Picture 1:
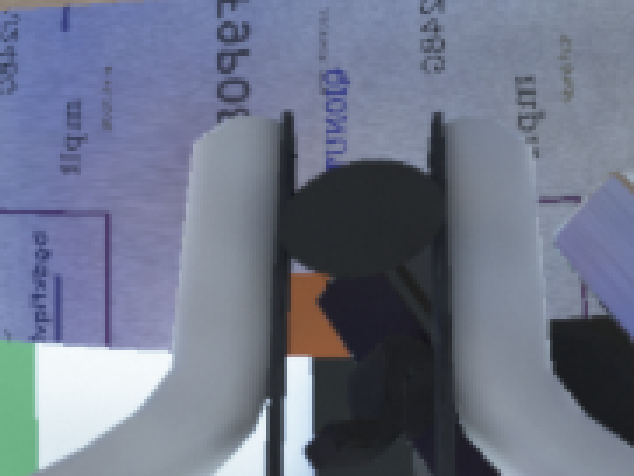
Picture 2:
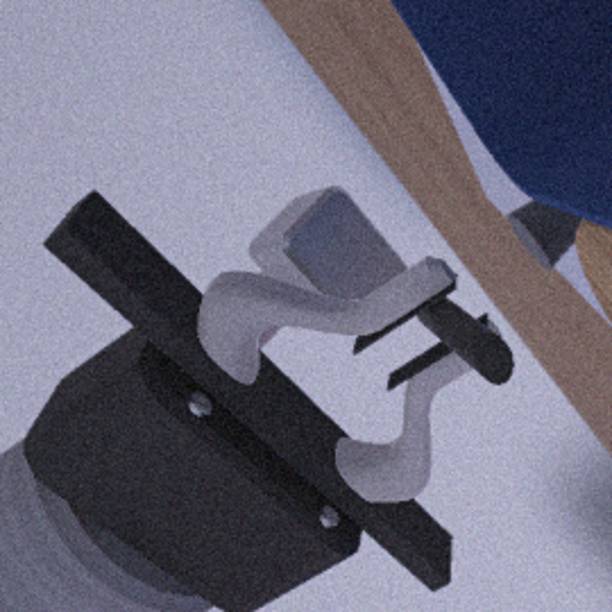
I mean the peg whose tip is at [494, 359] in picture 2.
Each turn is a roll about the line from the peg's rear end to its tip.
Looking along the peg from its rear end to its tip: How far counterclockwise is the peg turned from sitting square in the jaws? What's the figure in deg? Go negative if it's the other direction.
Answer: 16

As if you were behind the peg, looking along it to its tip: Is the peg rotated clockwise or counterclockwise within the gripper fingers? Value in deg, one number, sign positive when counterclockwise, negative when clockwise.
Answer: 16

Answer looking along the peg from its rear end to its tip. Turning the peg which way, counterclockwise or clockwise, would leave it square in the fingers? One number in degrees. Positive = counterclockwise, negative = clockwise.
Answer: -16

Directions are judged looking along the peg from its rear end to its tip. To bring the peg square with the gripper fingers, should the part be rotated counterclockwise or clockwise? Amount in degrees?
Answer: Clockwise, 16 degrees
